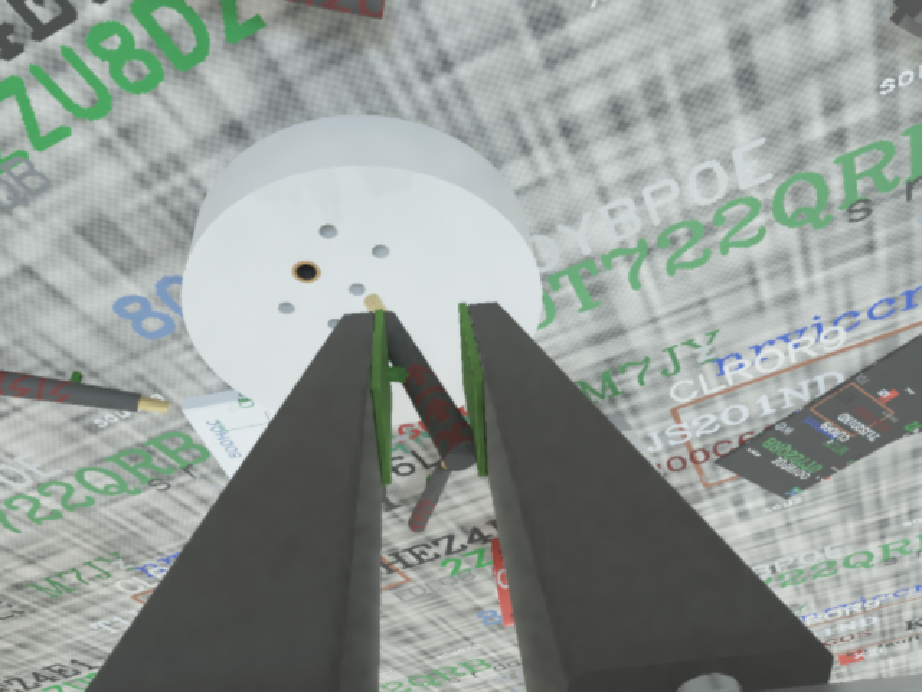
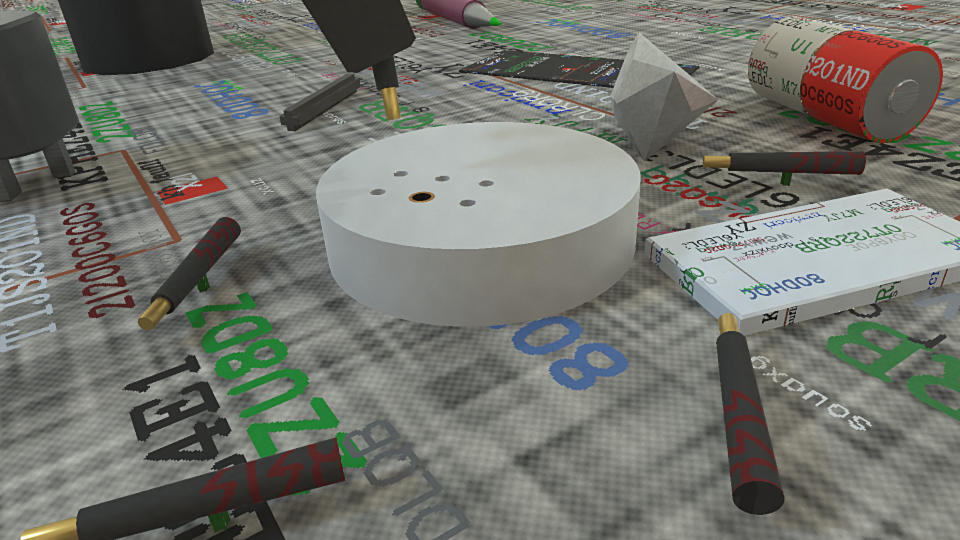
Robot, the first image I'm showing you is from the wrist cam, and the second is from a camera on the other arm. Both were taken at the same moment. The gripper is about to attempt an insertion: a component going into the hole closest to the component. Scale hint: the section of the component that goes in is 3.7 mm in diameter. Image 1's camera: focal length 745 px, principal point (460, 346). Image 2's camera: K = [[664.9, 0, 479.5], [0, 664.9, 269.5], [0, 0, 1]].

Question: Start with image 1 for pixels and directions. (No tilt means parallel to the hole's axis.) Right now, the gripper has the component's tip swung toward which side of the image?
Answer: Left
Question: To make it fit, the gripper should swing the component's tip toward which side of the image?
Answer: Right
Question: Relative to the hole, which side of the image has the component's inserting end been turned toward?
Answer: Left
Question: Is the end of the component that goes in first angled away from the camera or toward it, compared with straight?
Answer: away
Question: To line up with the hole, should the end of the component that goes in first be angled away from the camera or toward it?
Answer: toward
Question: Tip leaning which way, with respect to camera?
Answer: Away from the camera.
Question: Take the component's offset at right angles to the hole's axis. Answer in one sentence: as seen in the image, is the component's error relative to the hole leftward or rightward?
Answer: Its error is leftward.
